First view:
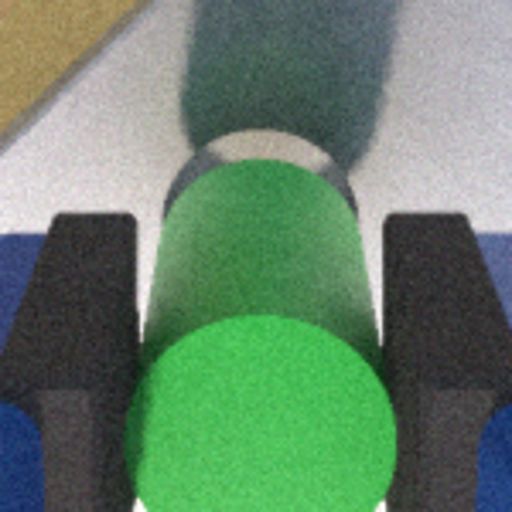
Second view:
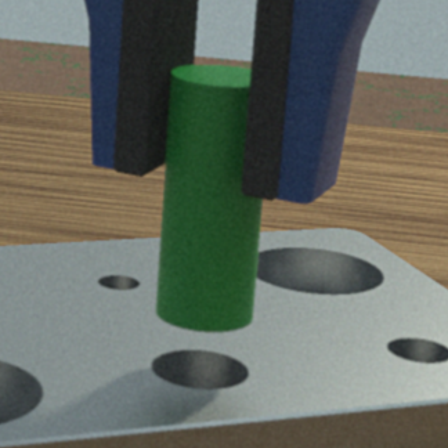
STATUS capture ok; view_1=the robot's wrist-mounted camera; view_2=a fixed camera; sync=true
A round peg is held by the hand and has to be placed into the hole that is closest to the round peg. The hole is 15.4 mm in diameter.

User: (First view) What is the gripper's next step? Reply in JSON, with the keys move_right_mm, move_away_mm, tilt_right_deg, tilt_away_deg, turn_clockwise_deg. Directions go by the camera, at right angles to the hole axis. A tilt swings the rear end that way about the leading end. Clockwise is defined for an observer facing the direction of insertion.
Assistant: {"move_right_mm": 0.0, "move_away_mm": 0.0, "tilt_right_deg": 0, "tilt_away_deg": 0, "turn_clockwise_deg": 0}
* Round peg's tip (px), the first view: [260, 258]
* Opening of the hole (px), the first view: [260, 225]
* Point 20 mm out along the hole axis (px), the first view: [260, 301]
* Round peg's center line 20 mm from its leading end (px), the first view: [260, 344]
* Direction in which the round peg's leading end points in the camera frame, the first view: [0.00, -0.20, 0.98]
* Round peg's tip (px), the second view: [204, 313]
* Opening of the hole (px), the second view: [200, 369]
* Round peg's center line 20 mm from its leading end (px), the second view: [213, 190]
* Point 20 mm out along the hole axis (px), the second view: [209, 247]
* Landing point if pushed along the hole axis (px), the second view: [199, 369]
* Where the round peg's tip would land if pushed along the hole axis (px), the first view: [260, 225]

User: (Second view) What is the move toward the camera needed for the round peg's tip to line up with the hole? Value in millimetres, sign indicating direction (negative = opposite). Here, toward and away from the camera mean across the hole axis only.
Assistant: 0.0
